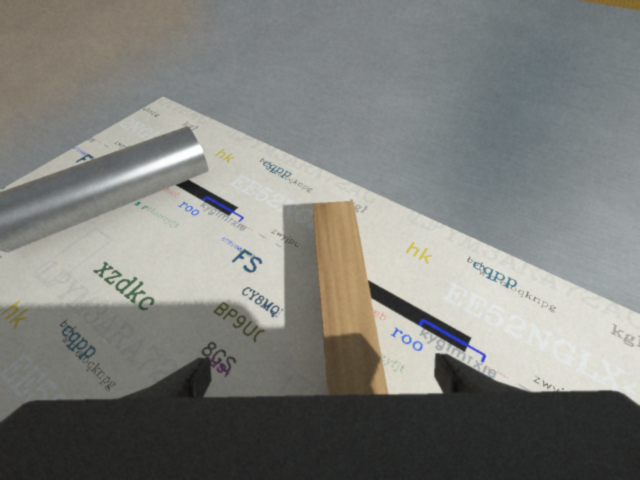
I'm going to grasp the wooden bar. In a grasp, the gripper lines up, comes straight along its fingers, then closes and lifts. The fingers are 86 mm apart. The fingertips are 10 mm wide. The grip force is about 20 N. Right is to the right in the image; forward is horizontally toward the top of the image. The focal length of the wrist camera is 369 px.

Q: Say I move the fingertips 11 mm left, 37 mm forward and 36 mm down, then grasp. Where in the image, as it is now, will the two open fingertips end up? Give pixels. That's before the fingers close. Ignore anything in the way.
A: (220, 322) and (383, 319)

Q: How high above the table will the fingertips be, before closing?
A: 7 mm

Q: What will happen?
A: It's held firmly, and lifts cleanly.
